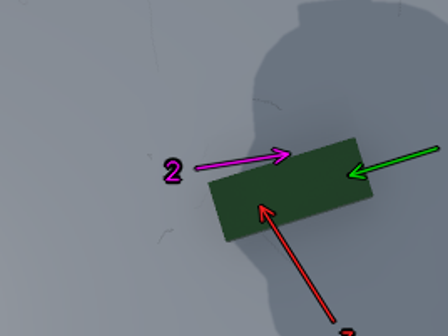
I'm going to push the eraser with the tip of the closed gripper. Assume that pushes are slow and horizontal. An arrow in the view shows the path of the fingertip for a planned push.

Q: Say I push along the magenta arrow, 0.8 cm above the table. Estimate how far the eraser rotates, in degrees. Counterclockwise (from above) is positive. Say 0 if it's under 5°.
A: 0
